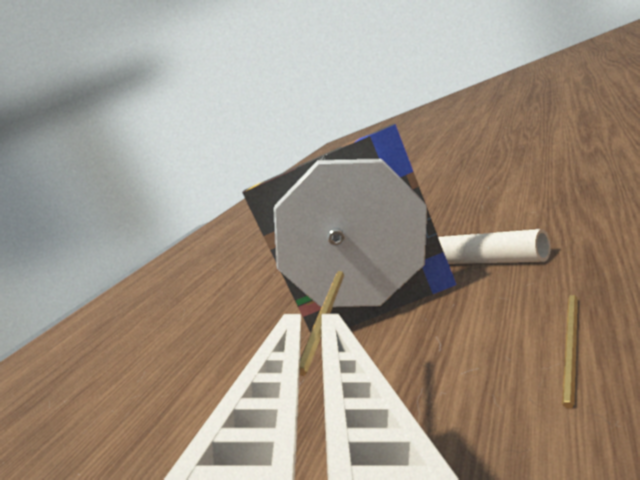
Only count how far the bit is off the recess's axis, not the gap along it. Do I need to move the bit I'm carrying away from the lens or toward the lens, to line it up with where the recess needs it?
I need to move it toward the lens.
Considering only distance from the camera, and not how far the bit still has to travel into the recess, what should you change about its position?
Move it closer to the camera
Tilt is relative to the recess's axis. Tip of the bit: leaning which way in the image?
Right
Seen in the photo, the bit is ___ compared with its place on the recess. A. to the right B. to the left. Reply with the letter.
B
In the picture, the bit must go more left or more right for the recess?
More right
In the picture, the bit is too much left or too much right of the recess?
Too much left
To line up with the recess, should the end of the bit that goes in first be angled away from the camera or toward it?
away
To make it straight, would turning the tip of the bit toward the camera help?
No
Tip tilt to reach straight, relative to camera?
2.5° away from the camera.
